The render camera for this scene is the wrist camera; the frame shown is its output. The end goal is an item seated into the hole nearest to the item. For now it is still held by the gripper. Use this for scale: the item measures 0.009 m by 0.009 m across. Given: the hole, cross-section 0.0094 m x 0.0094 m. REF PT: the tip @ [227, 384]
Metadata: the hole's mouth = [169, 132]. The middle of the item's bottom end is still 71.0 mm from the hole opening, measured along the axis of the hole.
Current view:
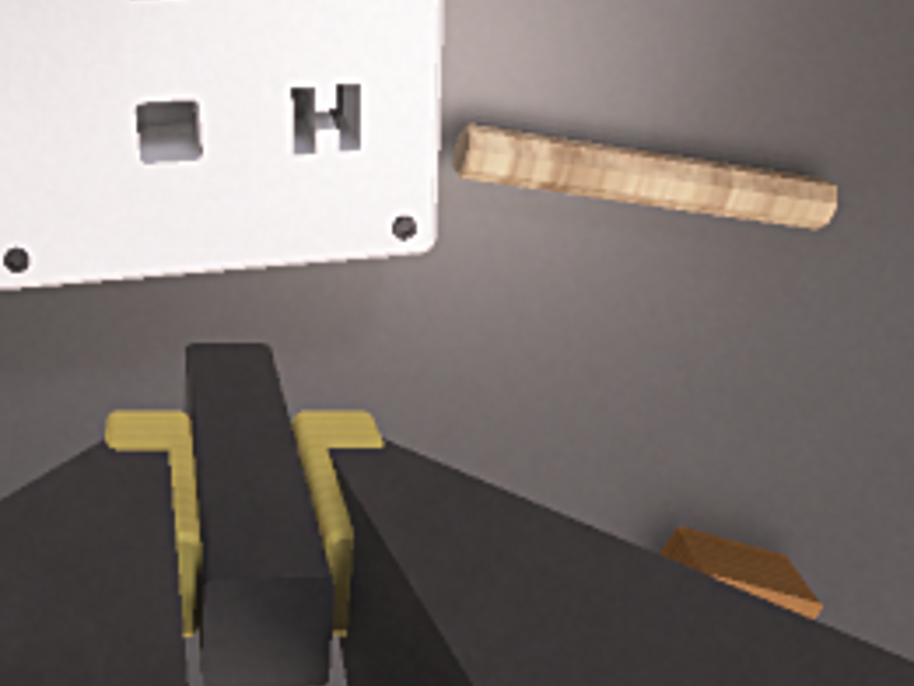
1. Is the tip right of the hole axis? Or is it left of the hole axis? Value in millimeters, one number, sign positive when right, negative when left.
2.1
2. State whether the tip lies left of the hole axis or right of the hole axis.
right
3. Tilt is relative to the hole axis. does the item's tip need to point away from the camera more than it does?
no
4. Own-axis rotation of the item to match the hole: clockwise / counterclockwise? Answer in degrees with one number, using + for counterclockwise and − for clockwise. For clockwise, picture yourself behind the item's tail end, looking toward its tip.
5
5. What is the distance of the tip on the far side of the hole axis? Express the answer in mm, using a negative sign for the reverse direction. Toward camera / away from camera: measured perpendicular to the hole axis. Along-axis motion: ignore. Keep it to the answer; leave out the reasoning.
2.2
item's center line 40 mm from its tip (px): [257, 570]
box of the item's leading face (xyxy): [183, 343, 272, 425]
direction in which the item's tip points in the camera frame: [-0.09, -0.41, 0.91]
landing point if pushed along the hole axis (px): [185, 144]
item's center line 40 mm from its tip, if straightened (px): [271, 640]
